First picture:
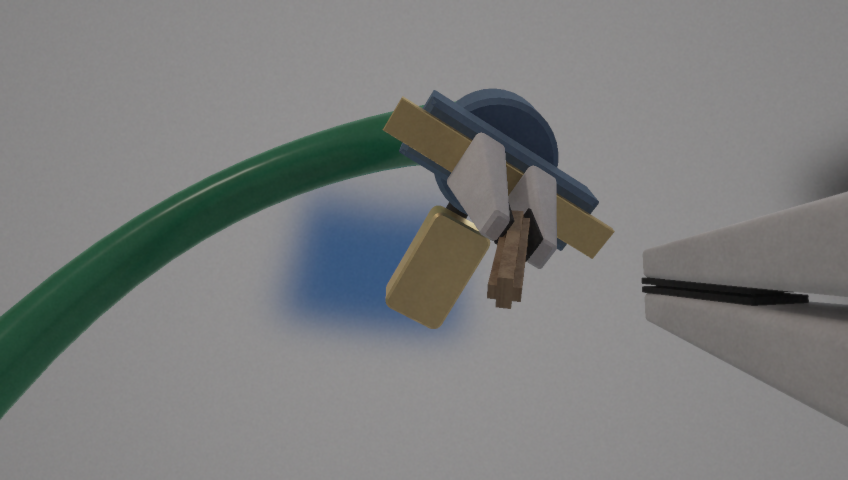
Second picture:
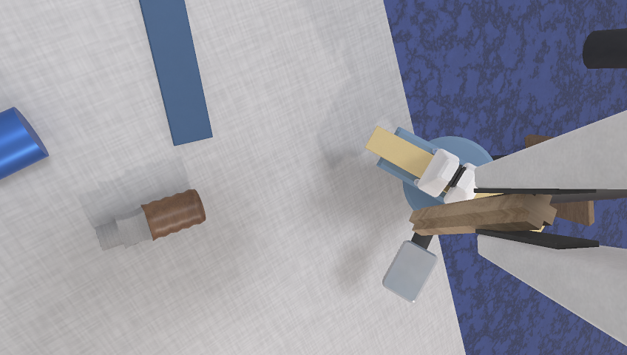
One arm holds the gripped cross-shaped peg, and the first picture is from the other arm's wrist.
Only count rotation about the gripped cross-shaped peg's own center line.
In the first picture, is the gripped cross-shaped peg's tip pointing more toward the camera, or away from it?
toward

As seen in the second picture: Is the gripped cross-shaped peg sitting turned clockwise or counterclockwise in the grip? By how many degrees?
31° clockwise

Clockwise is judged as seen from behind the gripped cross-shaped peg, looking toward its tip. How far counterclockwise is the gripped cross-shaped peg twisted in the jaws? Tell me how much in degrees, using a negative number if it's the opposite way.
-31

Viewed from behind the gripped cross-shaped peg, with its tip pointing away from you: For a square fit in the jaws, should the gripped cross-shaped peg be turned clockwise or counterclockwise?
counterclockwise

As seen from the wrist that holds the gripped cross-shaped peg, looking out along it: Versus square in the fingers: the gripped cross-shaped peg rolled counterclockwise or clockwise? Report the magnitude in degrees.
31° clockwise
